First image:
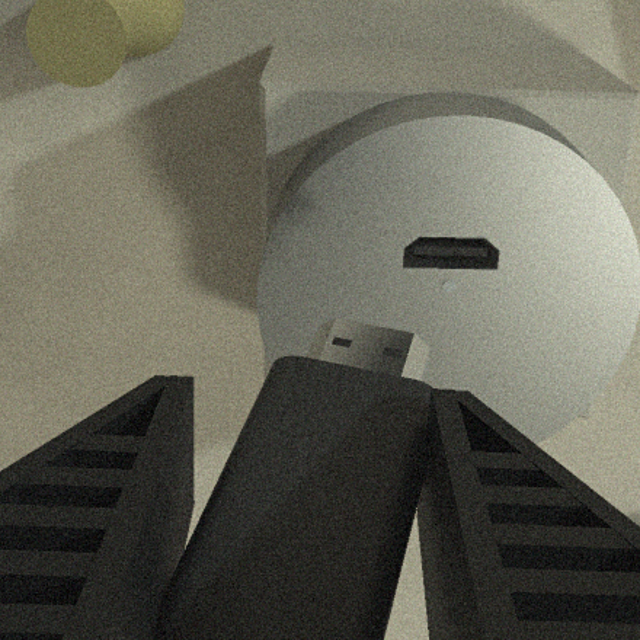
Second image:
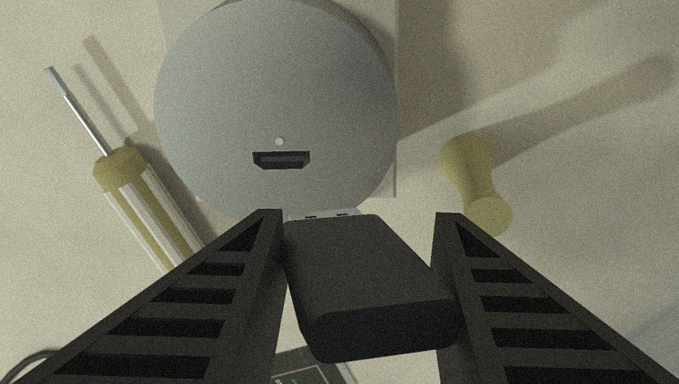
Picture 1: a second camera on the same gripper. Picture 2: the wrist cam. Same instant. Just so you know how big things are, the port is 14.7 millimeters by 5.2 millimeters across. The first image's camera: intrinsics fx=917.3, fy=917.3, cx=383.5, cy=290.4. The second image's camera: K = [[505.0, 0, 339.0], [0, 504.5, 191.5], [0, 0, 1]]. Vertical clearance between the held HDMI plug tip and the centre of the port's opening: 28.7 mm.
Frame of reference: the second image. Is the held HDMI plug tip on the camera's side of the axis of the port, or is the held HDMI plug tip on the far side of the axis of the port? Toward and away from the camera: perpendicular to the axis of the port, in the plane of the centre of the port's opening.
Camera's side
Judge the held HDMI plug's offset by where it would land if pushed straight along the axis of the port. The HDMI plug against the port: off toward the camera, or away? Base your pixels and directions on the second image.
toward the camera
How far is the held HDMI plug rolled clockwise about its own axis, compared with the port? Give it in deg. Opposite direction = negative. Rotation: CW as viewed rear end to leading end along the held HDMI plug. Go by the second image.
2.4
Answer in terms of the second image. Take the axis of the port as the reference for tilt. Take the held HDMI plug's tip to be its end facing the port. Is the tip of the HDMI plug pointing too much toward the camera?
No
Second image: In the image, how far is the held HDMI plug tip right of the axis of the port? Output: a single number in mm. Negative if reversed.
12.1
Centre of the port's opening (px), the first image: (451, 253)
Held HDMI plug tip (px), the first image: (374, 337)
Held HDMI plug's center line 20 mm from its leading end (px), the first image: (331, 459)
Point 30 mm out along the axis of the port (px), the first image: (478, 343)
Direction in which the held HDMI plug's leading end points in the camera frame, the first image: [0.22, -0.61, 0.76]
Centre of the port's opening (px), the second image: (281, 160)
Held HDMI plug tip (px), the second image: (323, 220)
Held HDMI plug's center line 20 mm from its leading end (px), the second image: (343, 255)
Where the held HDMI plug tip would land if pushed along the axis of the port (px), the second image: (331, 158)
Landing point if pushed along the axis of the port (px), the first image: (368, 251)
